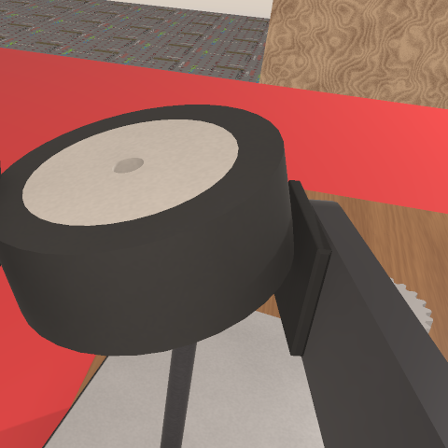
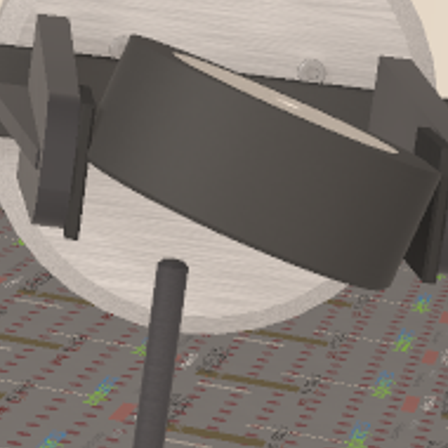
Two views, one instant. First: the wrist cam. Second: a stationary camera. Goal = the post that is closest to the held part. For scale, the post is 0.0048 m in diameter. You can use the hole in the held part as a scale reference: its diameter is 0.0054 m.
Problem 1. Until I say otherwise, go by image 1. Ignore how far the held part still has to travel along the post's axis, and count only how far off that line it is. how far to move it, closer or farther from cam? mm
farther, 1.2 mm

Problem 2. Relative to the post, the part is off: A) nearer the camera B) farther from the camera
A

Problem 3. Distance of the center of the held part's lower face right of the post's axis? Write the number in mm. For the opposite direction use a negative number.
-7.9

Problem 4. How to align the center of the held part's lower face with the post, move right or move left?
right

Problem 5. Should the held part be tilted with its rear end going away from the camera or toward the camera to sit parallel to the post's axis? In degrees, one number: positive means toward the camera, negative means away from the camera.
-2

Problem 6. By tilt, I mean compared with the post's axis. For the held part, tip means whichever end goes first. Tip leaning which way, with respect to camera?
Away from the camera.

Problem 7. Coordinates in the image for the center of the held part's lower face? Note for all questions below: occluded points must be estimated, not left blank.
(152, 258)

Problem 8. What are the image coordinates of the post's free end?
(191, 291)

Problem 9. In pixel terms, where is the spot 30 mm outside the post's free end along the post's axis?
(211, 143)

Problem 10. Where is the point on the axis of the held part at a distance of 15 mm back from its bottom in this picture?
(133, 187)

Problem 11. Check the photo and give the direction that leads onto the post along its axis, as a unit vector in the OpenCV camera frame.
[-0.05, 0.86, 0.50]

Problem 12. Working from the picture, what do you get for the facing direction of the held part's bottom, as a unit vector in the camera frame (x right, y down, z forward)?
[0.23, 0.84, 0.49]

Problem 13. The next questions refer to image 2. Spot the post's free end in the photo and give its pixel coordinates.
(173, 260)

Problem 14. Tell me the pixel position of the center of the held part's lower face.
(232, 220)

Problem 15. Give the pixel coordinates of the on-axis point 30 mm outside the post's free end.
(200, 62)

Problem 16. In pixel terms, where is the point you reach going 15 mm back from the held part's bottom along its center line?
(274, 128)

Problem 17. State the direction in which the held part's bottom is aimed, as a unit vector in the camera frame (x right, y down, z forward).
[-0.40, 0.91, 0.12]

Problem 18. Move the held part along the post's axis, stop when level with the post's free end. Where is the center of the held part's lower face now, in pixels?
(226, 266)

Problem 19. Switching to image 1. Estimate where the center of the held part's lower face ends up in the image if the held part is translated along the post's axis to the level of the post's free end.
(149, 289)
